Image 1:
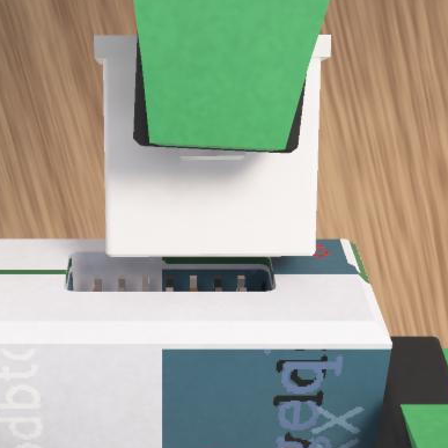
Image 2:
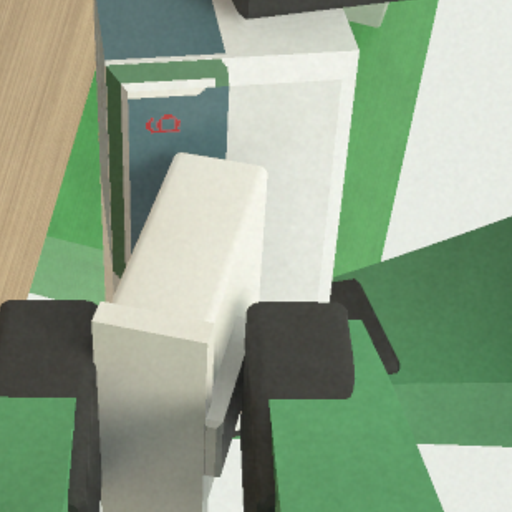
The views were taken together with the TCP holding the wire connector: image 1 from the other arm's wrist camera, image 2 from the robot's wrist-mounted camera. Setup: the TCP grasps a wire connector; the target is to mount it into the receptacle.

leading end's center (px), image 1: (209, 252)
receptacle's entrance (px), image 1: (169, 270)
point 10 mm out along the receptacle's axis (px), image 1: (170, 180)
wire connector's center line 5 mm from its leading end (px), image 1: (209, 202)
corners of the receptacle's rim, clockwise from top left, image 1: (69, 251), (269, 251), (277, 291), (62, 291)
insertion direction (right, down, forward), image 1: [0.00, 0.84, 0.55]
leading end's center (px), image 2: (217, 255)
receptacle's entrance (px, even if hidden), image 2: (212, 272)
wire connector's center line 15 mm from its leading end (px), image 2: (170, 383)
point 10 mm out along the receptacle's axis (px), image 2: (229, 355)
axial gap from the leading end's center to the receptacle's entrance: 2 mm
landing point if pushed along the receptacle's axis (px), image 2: (214, 238)
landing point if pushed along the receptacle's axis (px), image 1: (208, 270)
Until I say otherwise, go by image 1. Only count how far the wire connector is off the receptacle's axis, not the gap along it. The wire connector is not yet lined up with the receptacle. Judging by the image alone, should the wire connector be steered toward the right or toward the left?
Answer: Toward the left
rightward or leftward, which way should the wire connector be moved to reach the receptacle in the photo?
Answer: leftward
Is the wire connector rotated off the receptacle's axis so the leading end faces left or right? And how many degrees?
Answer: 1° right
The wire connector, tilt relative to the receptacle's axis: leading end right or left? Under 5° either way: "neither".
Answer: neither
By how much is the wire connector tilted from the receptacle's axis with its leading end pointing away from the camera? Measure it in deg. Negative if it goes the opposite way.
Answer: -22
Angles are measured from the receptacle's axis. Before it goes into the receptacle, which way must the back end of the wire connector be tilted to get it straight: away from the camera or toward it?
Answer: The back end must be tilted 22° toward the camera.
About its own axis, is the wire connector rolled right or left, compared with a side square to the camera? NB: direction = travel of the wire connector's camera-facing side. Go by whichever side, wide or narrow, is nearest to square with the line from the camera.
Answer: right
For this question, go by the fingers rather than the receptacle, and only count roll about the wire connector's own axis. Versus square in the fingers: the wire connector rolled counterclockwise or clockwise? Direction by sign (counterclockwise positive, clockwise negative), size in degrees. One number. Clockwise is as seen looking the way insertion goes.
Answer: 0
